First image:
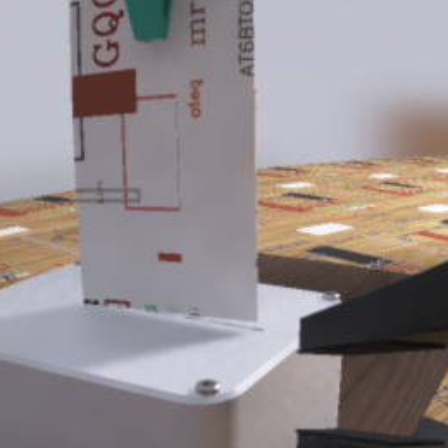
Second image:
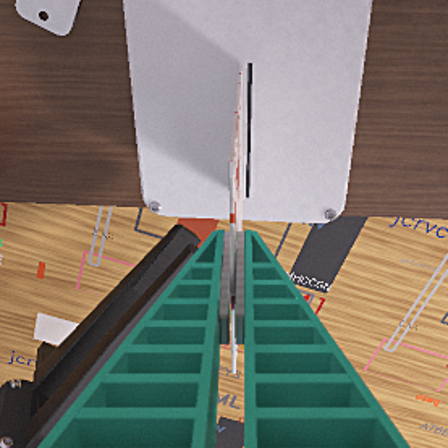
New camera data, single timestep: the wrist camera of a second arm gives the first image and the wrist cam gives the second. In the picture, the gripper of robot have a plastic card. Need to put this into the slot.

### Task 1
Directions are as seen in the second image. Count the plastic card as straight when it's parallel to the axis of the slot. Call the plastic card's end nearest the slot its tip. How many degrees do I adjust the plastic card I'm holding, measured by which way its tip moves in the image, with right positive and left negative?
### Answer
2°
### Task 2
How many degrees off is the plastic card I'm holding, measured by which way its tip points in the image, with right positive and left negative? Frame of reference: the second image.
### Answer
-2°
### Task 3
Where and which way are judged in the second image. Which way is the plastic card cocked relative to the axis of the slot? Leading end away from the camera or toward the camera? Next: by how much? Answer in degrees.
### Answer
Away, 3°
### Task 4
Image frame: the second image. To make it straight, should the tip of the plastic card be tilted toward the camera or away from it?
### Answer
The tip should be tilted 3° toward the camera.
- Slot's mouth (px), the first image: (169, 314)
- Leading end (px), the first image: (164, 311)
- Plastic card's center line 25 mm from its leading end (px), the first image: (160, 218)
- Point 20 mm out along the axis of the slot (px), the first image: (168, 241)
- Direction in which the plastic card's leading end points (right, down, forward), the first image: [0.01, 0.93, 0.37]
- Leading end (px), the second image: (241, 136)
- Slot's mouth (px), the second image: (248, 135)
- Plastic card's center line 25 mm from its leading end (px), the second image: (240, 163)
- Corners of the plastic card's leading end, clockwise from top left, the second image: (240, 67), (242, 67), (243, 197), (240, 197)
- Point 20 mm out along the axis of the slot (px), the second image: (245, 158)
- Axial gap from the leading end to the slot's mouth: 1.3 mm
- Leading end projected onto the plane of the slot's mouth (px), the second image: (241, 135)
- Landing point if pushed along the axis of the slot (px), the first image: (164, 316)
